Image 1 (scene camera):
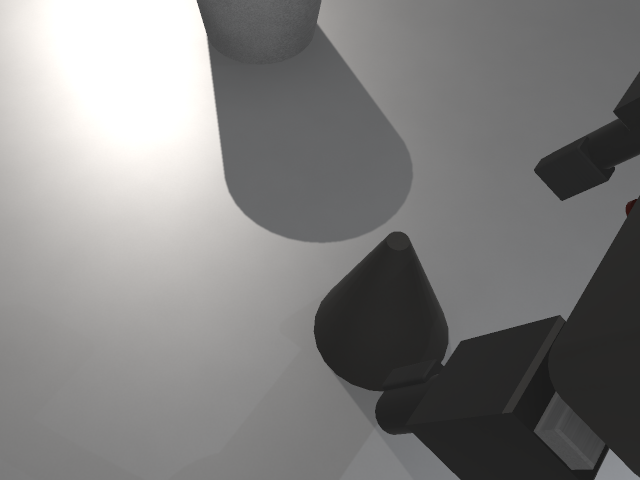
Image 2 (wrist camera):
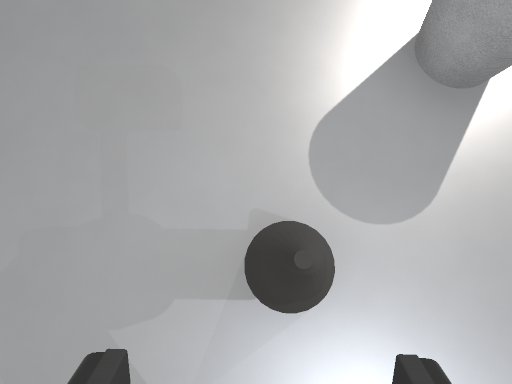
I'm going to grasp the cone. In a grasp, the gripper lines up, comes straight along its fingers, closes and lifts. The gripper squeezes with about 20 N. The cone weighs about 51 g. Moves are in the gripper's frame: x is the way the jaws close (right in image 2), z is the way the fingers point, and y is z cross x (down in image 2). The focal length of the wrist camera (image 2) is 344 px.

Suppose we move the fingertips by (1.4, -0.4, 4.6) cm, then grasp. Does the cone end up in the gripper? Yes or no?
No

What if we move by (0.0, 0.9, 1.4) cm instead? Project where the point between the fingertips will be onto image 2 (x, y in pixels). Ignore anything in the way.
(260, 359)

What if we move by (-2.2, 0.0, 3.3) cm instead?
(207, 306)

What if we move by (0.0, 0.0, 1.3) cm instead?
(260, 340)
